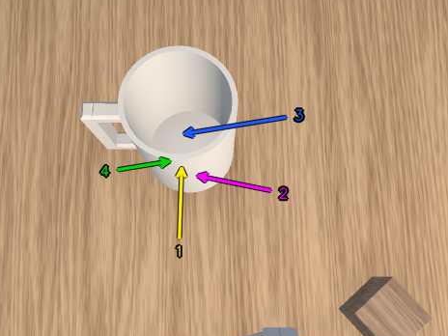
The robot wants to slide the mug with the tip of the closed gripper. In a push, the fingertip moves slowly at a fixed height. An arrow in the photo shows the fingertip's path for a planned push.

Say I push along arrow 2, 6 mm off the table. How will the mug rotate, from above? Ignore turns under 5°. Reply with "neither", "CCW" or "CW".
CW
